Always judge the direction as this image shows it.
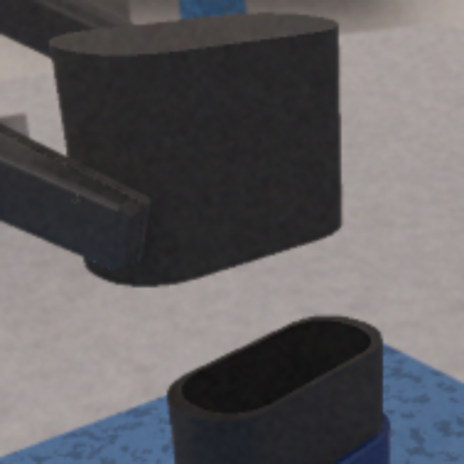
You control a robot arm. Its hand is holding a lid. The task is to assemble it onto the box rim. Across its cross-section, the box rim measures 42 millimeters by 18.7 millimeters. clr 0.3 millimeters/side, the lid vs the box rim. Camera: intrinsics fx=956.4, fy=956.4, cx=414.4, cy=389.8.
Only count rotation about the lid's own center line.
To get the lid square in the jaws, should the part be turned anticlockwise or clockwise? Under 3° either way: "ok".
anticlockwise
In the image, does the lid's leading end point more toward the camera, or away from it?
away
